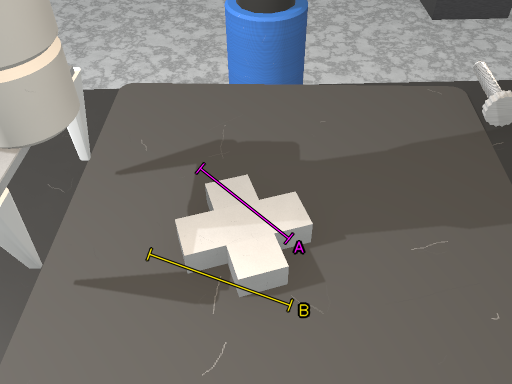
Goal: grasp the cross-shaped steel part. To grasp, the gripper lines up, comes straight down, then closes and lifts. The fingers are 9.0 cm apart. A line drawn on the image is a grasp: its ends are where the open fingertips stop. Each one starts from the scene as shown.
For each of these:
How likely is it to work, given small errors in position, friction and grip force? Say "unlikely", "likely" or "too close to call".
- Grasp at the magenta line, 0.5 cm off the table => unlikely
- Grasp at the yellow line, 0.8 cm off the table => unlikely
